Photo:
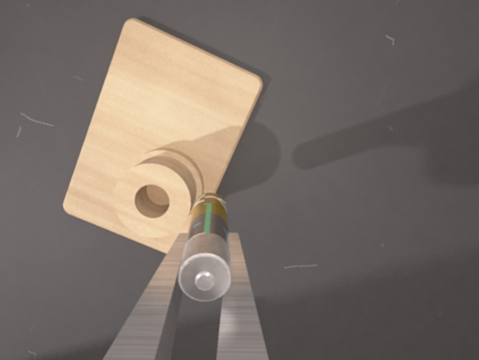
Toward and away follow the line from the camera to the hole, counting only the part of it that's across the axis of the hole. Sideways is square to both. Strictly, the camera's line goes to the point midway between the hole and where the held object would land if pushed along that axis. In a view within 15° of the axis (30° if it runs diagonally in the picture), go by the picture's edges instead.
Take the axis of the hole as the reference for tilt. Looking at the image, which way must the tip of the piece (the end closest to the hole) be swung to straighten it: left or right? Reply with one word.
right
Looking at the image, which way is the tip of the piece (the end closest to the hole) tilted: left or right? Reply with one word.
left
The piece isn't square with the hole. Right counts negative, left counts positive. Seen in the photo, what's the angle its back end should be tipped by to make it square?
3°
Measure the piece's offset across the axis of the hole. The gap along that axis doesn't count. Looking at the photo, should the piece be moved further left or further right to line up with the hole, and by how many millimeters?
Further left, 17.3 mm
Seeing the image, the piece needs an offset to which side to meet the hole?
The left
